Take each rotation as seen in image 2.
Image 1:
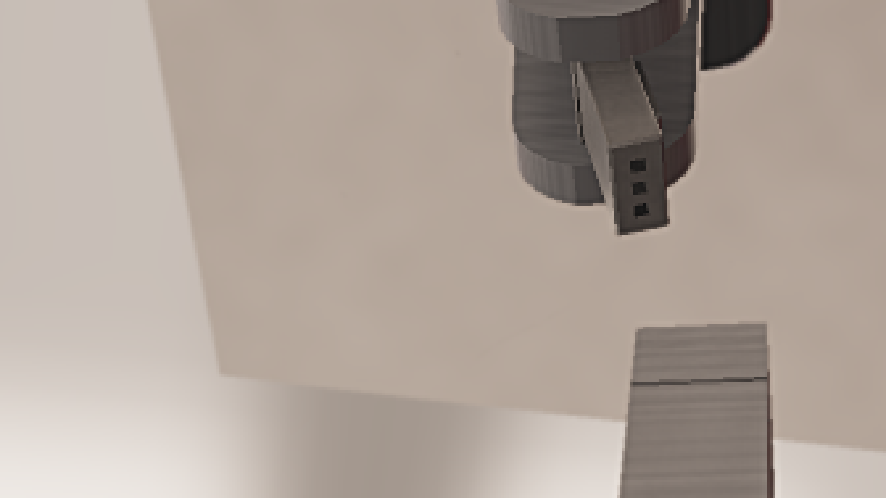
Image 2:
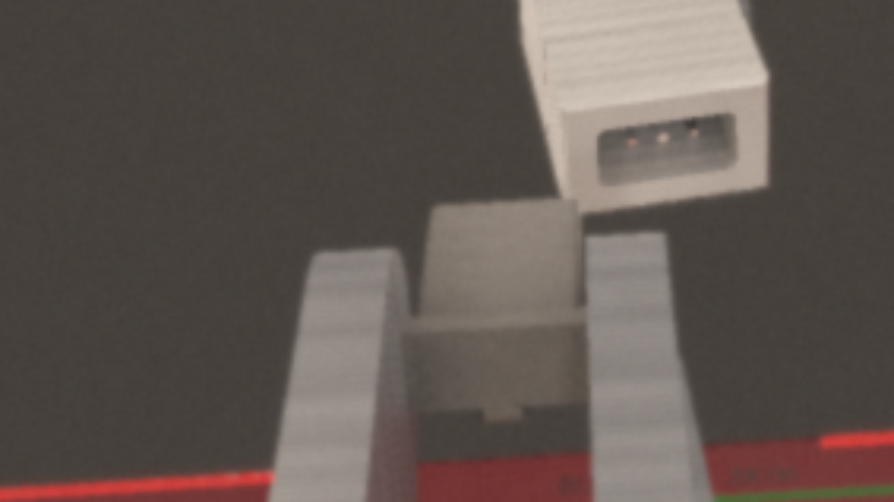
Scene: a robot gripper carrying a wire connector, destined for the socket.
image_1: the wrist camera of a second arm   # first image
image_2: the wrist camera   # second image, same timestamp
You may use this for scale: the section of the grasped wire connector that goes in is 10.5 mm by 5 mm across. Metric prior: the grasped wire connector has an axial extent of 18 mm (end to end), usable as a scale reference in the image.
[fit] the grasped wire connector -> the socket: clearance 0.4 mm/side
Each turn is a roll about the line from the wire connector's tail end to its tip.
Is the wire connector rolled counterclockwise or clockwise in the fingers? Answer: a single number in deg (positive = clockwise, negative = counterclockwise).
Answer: 0.0
